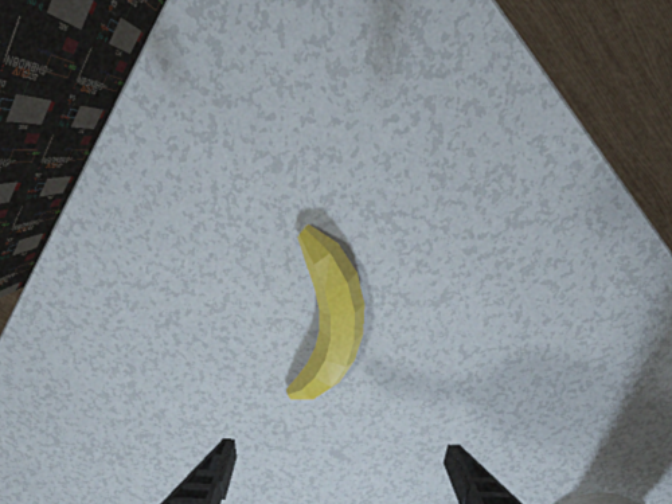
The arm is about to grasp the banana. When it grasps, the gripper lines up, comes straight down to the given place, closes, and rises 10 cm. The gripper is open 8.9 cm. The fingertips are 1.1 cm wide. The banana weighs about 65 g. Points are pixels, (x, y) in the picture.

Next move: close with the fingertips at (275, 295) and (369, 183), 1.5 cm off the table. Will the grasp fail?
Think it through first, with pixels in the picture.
Way in: clear.
The fingers overlap it by 0.6 cm from their tips.
They meet a corner or a slope.
That's too steep for friction to hold.
Answer: Yes
